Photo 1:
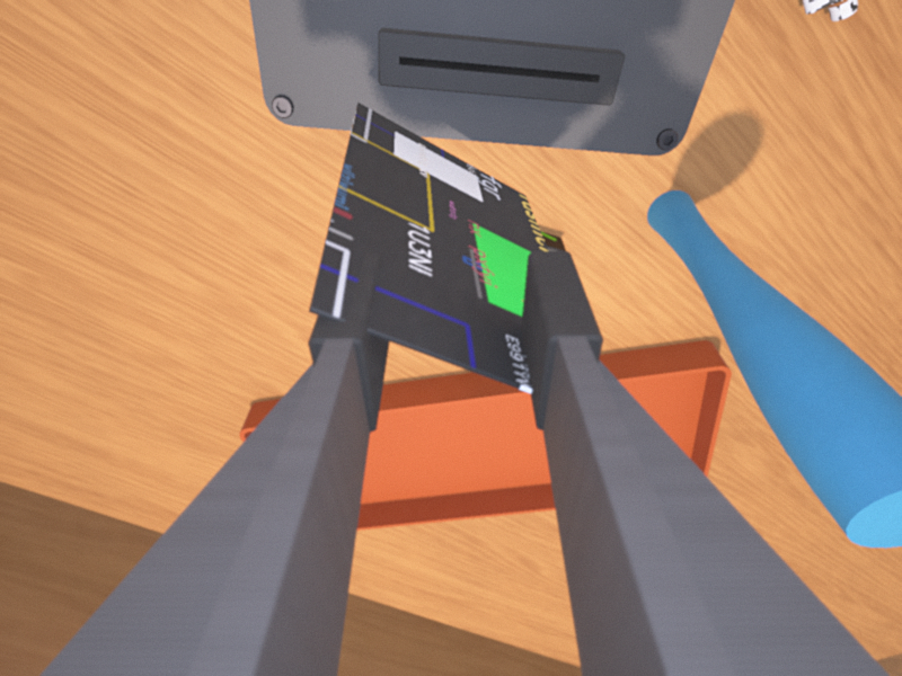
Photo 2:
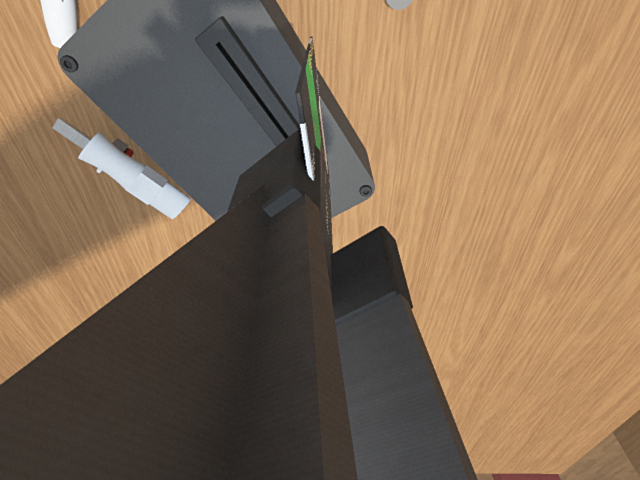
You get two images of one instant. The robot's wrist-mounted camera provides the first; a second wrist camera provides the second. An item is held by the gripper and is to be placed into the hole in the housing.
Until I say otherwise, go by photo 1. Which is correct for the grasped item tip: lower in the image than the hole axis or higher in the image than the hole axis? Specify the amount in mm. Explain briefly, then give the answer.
Leading end at [447, 153], hole at [500, 69]
Gap along the axis ≈ 10.7 mm
Pushed straight in, it lands at [447, 141]
Its miss has a component of 71.2 px down in the image
Scale that way ≈ 3.76 px/mm
Offset = 71.2 / 3.76 = 18.9 mm
Answer: Lower, 18.9 mm
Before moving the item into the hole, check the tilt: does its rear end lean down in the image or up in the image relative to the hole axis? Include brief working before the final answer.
Leading end at [447, 153]
50 mm back along its center line: [463, 247]
If it were straight, that would be at [446, 238]
The difference has a component of 10.3 px down in the image
At about 4.42 px/mm, that's 10.3 / 4.42 = 2.3 mm
Its rear end leans asin(2.3 / 50) = 3° that way, so its leading end points up in the image
Answer: Down
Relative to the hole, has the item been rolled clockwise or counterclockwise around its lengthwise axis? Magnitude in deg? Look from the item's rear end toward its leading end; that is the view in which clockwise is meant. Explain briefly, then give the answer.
Across its leading end, its midline runs from [362, 106] to [521, 194]
Matched to the hole, that would run from [354, 148] to [536, 158]
So it's rolled about 26° clockwise
Answer: Clockwise, 26°
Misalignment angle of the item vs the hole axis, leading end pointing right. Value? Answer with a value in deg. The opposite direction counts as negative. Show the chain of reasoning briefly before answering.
Leading end at [447, 153]
50 mm back along its center line: [463, 247]
If it were straight, that would be at [446, 238]
The difference has a component of 16.7 px right
At about 4.93 px/mm, that's 16.7 / 4.93 = 3.4 mm
Its rear end leans asin(3.4 / 50) = 4° that way, so its leading end points left
Answer: -4
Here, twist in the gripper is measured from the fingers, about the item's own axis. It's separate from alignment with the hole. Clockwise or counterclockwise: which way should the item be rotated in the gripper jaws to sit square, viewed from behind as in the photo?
Counterclockwise
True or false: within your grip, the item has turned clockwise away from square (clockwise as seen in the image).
True
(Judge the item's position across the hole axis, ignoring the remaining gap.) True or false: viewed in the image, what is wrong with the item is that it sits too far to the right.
False
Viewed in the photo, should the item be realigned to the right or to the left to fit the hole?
Right
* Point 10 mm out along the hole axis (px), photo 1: [503, 78]
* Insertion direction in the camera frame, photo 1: [0.00, -0.63, 0.78]
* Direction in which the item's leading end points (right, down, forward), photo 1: [-0.07, -0.67, 0.74]
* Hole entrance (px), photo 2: [263, 105]
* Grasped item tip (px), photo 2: [320, 114]
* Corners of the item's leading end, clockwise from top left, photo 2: [310, 40], [313, 40], [329, 174], [327, 175]
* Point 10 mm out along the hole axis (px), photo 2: [260, 114]
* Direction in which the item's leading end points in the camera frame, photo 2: [0.00, -0.57, 0.82]
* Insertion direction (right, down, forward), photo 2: [0.00, -0.63, 0.78]
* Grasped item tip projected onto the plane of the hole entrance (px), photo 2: [320, 105]
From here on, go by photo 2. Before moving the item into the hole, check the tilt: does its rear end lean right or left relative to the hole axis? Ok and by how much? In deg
Left, 1°
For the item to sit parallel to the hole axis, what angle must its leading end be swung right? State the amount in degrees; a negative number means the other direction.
-1
